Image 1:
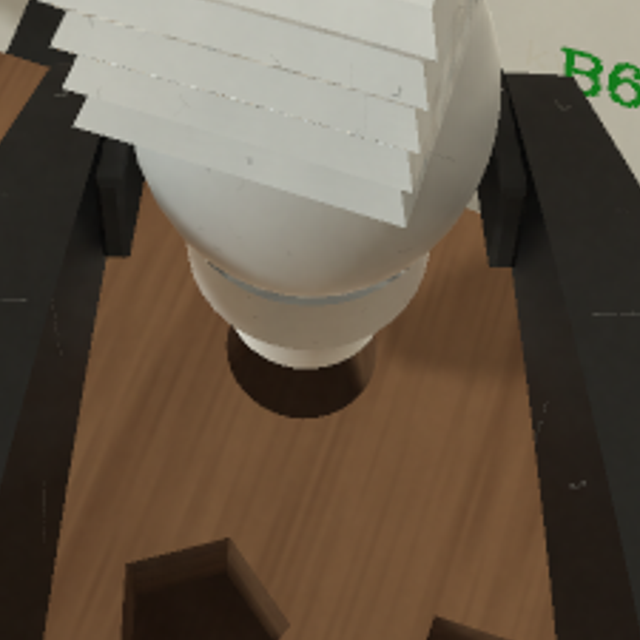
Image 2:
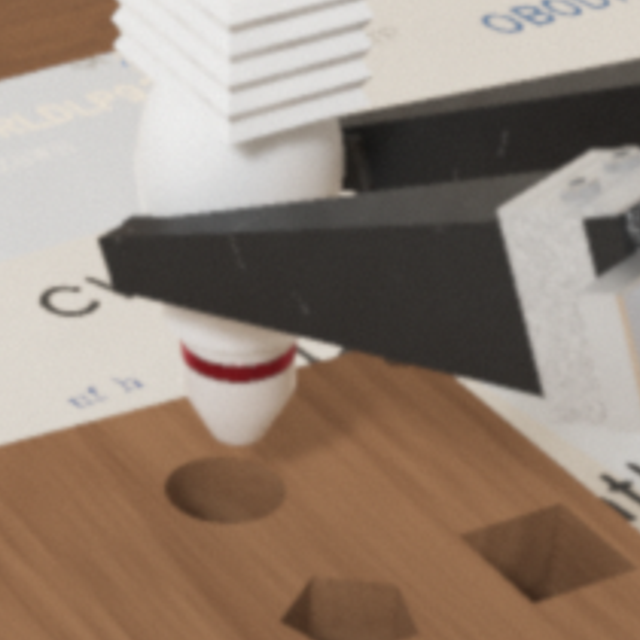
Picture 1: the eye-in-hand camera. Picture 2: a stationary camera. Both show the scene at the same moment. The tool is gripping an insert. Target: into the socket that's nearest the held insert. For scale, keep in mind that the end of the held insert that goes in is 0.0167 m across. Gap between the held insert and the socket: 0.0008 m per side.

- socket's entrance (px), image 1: [302, 346]
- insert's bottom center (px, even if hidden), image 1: [305, 325]
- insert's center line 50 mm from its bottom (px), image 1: [314, 56]
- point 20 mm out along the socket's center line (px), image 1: [318, 275]
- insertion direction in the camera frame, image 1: [-0.07, 0.45, 0.89]
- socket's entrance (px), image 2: [225, 489]
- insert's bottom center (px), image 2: [238, 428]
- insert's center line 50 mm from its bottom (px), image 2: [239, 128]
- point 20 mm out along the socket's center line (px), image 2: [231, 376]
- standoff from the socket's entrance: 12.3 mm
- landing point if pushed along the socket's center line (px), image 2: [234, 497]
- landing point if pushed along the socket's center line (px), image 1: [296, 365]

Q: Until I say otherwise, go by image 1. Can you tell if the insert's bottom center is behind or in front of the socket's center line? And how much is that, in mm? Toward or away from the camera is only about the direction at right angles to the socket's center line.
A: in front, 2.5 mm

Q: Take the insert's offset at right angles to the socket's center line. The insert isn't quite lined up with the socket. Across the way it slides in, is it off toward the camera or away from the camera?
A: toward

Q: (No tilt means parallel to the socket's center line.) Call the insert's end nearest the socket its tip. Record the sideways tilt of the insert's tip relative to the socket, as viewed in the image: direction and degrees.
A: Right, 4°

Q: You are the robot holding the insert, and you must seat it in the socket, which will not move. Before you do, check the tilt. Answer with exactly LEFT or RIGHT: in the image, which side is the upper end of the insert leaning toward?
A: LEFT

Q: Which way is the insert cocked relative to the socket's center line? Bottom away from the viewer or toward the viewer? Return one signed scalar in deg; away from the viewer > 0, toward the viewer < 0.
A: +1
